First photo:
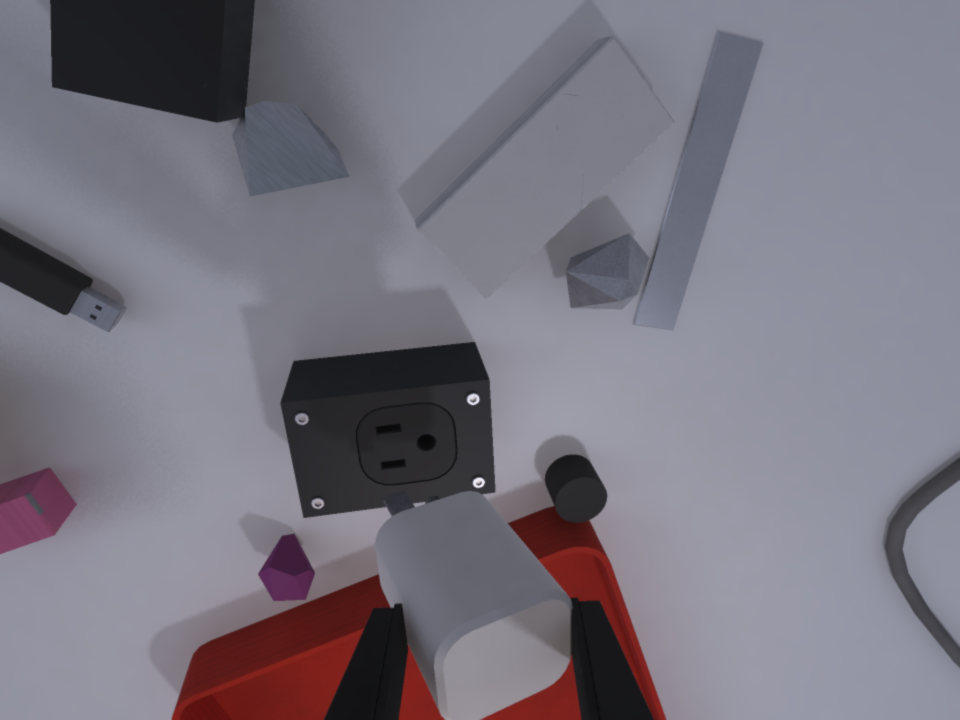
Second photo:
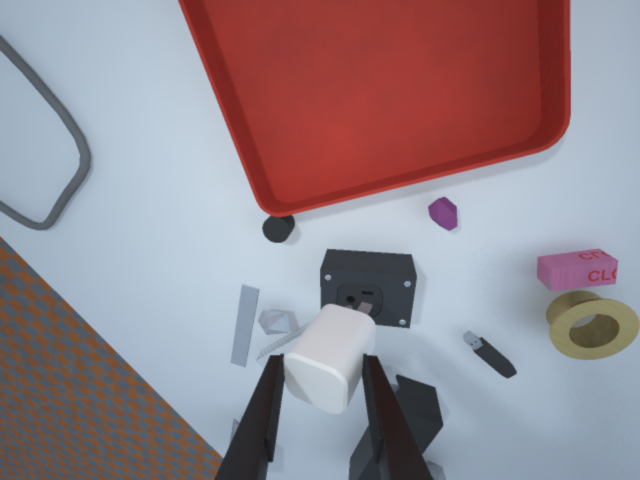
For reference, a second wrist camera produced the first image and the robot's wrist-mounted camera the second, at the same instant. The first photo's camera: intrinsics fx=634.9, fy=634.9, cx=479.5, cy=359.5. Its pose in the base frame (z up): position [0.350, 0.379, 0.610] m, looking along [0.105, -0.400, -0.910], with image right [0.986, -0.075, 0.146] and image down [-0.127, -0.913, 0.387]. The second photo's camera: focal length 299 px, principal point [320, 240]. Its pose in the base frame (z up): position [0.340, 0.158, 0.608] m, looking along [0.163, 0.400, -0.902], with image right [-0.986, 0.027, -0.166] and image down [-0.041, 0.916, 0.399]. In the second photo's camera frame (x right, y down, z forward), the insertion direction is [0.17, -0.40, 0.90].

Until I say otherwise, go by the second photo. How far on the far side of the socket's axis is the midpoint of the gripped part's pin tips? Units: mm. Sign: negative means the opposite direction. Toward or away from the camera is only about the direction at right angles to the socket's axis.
-8.0

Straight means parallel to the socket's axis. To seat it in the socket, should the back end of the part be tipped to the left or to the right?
right

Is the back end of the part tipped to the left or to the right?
left
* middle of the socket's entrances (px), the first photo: [407, 444]
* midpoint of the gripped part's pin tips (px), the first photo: [412, 508]
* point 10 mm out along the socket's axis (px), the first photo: [409, 462]
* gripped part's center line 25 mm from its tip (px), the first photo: [446, 560]
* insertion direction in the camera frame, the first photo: [-0.15, -0.39, 0.91]
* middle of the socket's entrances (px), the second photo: [359, 300]
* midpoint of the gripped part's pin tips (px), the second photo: [358, 310]
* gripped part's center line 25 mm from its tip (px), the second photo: [342, 336]
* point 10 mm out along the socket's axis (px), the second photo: [358, 309]
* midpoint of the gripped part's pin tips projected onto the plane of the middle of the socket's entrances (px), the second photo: [360, 290]
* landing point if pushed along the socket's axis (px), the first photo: [409, 466]

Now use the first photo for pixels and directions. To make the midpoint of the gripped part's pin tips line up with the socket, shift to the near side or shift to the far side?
near side

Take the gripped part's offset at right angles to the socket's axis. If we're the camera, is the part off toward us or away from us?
away from us

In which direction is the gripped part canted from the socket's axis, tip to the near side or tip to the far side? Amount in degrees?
1° to the far side
